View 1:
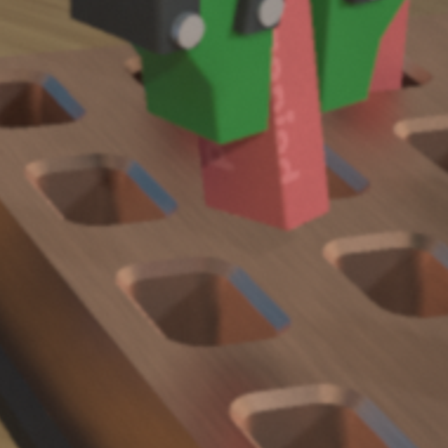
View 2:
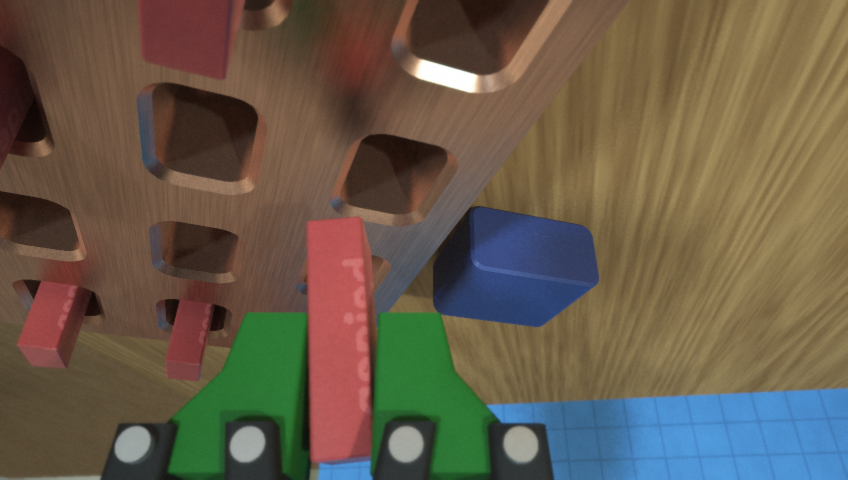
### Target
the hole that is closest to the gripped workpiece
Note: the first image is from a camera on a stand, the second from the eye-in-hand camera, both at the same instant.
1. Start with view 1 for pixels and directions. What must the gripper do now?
Swing the gripped workpiece's back end 9° right, pivoting on its tip. Twist it 20° clockwise, as seen from its back end. Move the gripped workpiece 8.7 mm left and 2.7 mm toward the camera. Then push it straight in.
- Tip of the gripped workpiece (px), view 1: (266, 209)
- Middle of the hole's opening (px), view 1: (201, 299)
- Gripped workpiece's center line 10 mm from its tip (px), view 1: (259, 147)
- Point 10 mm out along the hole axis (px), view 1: (205, 240)
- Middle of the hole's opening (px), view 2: (391, 185)
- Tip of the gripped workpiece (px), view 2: (341, 238)
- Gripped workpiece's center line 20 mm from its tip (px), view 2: (345, 349)
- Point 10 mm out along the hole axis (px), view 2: (389, 229)
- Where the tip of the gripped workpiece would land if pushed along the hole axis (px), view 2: (347, 172)
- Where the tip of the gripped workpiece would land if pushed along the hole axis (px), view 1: (259, 296)
